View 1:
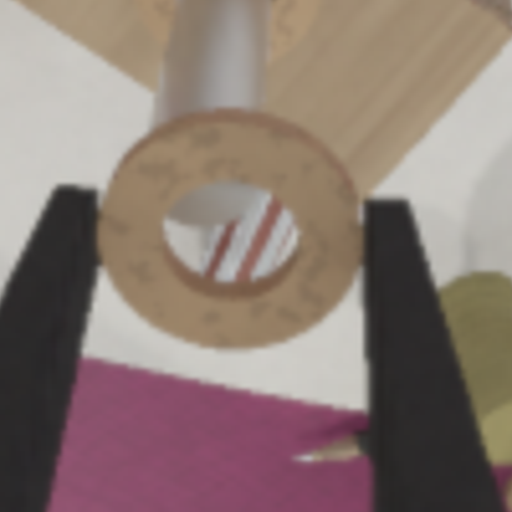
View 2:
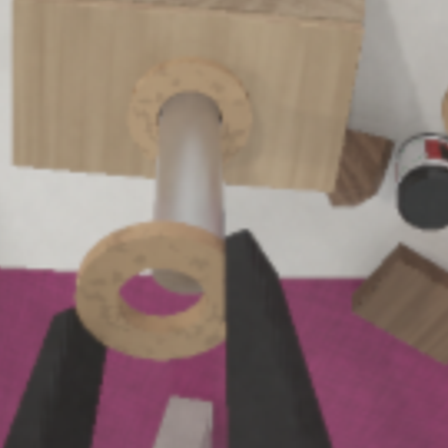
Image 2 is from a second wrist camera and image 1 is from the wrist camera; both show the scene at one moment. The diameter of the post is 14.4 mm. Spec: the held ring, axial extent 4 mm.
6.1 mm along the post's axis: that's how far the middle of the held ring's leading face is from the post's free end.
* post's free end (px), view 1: (199, 178)
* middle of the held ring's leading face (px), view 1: (231, 224)
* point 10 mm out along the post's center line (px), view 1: (192, 225)
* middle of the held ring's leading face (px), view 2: (161, 285)
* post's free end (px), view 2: (188, 264)
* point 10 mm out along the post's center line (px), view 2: (188, 298)
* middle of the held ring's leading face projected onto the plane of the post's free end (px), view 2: (162, 264)
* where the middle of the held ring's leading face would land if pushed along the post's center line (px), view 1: (234, 195)
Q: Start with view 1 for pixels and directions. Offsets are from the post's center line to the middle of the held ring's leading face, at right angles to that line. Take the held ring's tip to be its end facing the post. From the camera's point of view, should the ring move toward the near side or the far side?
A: Toward the near side.
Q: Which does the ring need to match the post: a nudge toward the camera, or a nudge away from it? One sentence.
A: It needs a nudge toward the camera.
